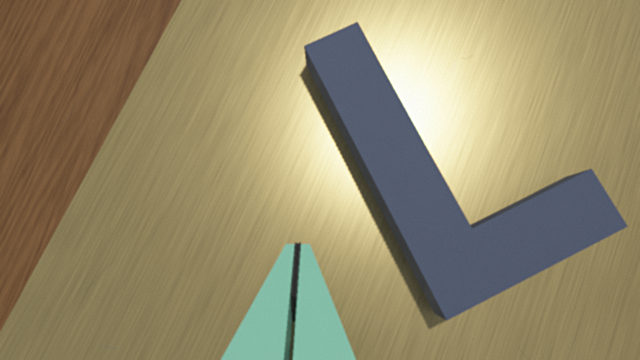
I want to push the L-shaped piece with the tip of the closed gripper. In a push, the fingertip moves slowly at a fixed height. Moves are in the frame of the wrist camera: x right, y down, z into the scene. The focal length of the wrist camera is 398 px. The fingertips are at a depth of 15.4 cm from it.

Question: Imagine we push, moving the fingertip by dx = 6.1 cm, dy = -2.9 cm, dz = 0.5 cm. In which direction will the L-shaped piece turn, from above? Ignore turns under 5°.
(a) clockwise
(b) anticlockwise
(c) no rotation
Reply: c
